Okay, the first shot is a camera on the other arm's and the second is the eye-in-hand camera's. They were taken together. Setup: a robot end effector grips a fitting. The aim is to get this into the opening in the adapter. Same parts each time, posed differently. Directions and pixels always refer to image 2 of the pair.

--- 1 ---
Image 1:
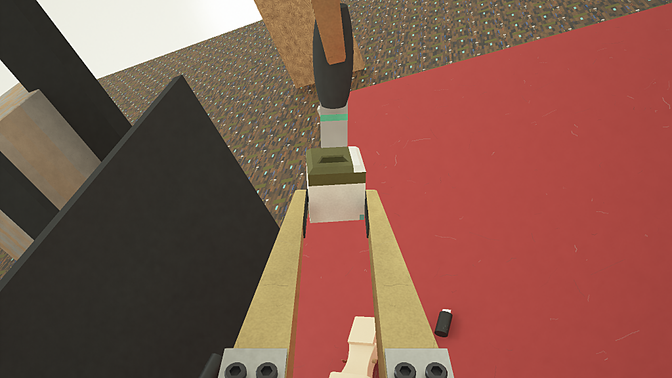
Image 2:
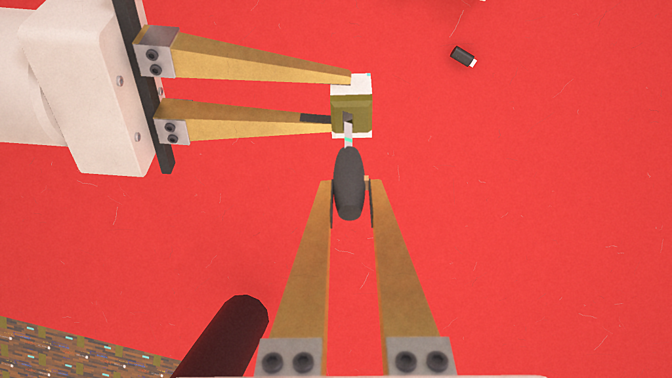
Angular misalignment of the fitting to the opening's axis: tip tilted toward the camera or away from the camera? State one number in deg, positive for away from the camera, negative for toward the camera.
0
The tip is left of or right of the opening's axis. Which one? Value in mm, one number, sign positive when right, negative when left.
0.2
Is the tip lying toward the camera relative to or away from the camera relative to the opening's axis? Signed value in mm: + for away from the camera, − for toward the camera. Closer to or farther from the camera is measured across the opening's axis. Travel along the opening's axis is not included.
0.1
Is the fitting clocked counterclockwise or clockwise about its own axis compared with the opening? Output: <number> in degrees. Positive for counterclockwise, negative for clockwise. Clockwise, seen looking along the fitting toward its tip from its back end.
0
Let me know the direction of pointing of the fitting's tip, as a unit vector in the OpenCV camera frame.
[0.01, -0.72, 0.69]

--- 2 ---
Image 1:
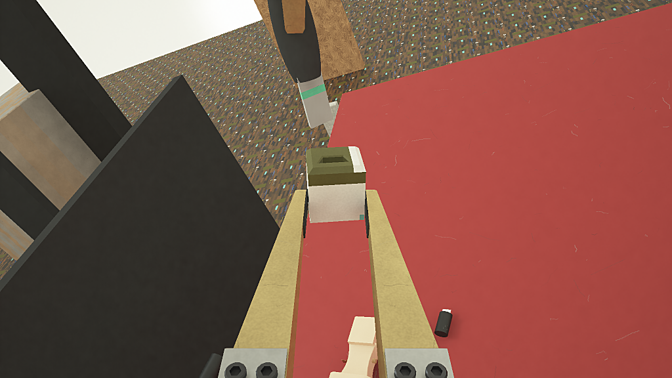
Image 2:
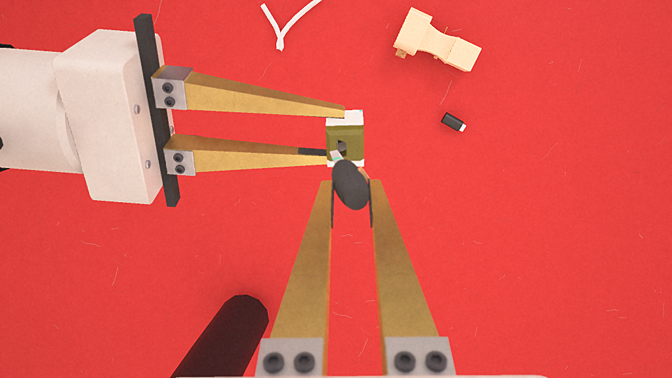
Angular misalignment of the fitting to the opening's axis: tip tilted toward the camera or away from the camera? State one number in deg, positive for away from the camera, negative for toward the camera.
13
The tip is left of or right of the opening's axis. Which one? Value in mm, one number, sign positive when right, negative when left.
-1.7
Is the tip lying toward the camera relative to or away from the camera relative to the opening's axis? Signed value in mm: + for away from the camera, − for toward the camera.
-5.4
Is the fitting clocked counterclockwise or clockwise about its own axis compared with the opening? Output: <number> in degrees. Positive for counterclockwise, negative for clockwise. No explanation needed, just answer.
31
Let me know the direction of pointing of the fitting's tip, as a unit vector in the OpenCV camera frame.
[-0.13, -0.37, 0.92]

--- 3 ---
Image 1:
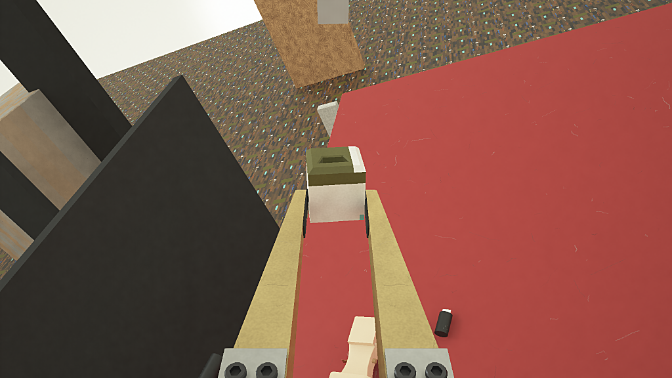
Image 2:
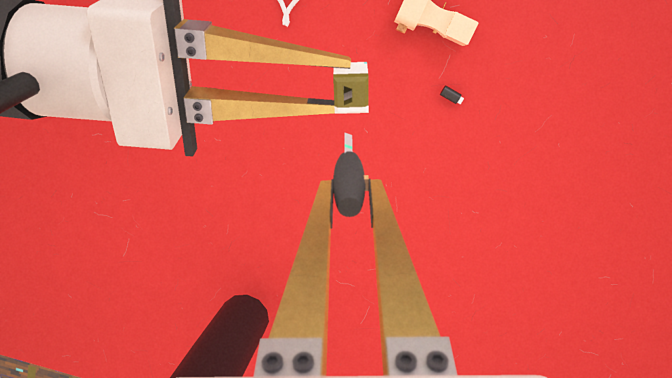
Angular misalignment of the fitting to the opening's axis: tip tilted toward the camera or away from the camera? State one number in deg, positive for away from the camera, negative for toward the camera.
0
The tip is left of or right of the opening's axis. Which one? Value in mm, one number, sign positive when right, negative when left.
0.0
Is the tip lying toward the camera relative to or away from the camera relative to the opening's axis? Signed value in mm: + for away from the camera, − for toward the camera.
0.0
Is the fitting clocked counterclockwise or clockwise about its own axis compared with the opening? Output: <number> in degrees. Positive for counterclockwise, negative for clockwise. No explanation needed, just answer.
0
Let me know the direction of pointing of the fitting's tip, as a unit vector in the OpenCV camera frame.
[0.01, -0.58, 0.81]

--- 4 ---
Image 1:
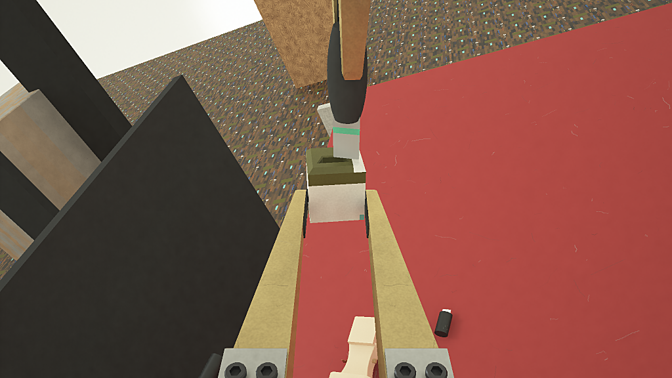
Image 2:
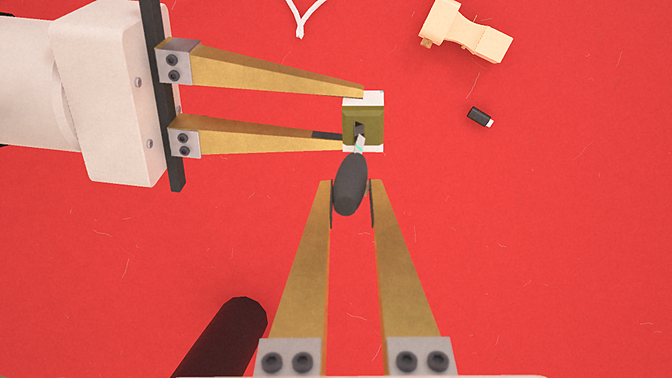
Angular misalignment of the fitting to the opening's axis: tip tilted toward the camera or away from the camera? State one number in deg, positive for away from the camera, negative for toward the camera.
1
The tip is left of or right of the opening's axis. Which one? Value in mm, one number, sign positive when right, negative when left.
0.8
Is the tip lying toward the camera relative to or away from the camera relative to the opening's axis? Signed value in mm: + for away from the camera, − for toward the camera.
5.6
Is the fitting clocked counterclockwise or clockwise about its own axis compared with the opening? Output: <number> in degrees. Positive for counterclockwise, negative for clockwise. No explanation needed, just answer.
-17
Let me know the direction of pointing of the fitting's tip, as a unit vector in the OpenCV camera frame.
[0.15, -0.56, 0.82]

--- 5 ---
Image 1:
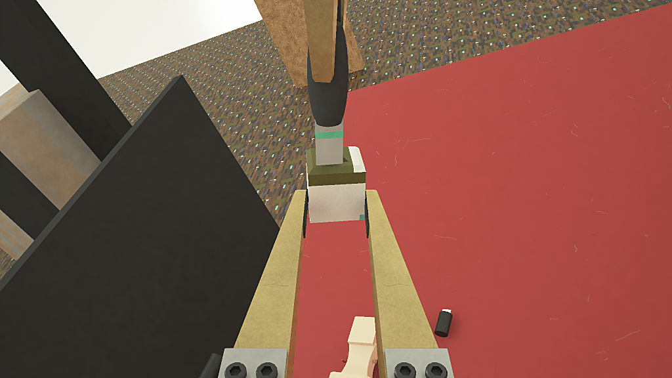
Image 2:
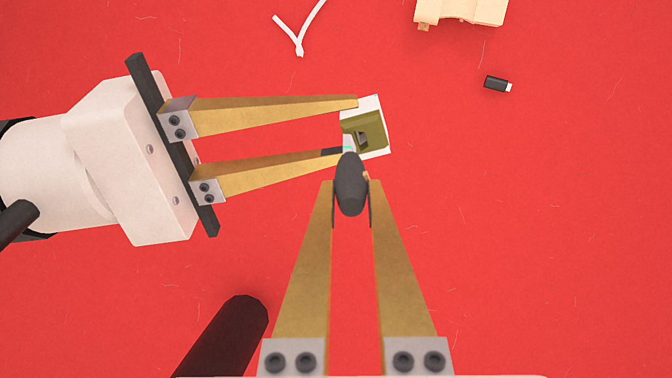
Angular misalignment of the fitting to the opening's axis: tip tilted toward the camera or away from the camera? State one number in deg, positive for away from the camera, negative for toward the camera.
0
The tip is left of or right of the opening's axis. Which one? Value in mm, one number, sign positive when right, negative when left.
-5.9
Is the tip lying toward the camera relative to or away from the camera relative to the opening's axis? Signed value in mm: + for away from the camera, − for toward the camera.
-1.0
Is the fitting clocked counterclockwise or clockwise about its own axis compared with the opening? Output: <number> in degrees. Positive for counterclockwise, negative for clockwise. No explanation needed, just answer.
2
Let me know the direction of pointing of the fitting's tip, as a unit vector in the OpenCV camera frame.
[0.01, -0.58, 0.81]
